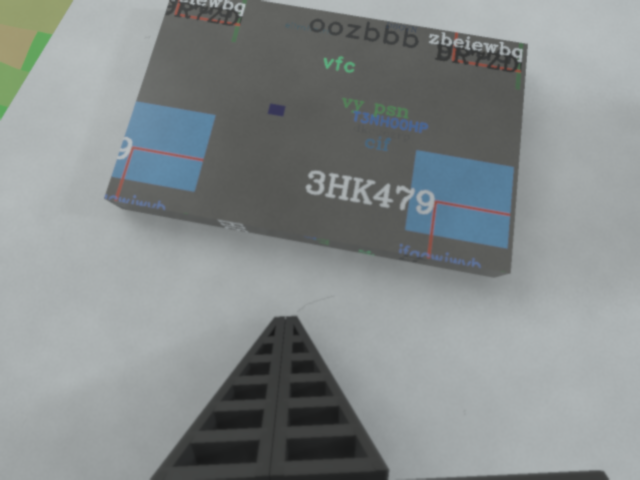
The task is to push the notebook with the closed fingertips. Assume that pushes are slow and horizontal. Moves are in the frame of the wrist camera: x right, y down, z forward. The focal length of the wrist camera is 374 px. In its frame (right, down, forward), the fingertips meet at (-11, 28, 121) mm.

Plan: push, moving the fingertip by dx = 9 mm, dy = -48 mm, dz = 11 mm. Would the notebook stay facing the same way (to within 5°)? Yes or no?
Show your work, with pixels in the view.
The push goes from (286, 326) to (315, 183).
In the view, it goes mostly up.
The center of mass is at (327, 125).
The push's line passes through the center of mass.
Pushing up, through the center of mass, slides it with almost no turn.
Answer: Yes

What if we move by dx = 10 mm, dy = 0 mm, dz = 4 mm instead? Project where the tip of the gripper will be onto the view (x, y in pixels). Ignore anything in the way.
(317, 323)
